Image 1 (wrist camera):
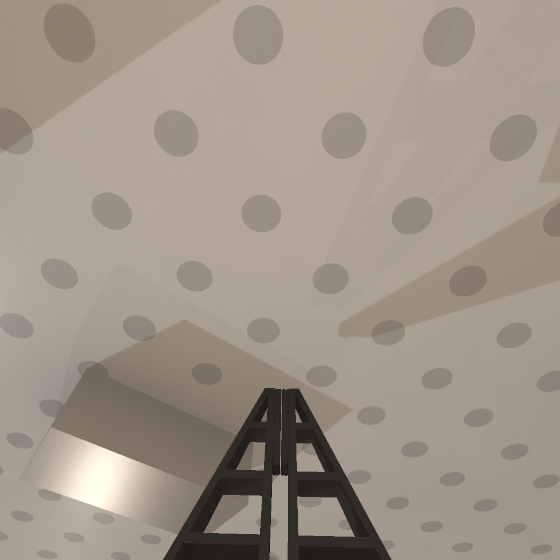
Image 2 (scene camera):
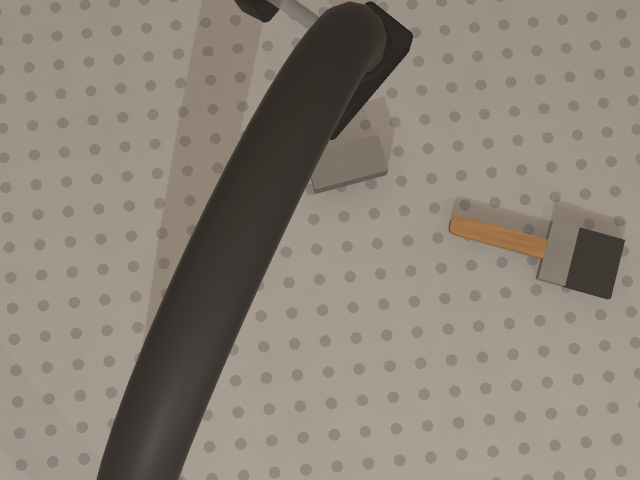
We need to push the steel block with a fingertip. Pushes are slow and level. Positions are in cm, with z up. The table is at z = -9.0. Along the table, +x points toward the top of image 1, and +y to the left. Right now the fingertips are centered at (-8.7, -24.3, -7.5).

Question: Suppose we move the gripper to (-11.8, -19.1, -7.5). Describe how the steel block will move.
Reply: It slides, and turns counterclockwise by about 25° (seen from above).

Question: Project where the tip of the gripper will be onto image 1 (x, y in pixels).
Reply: (139, 452)

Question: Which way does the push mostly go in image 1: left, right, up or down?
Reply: left

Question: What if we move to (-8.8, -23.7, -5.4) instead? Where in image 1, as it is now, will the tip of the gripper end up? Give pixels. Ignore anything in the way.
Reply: (260, 457)

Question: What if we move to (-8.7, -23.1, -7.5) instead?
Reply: (244, 393)
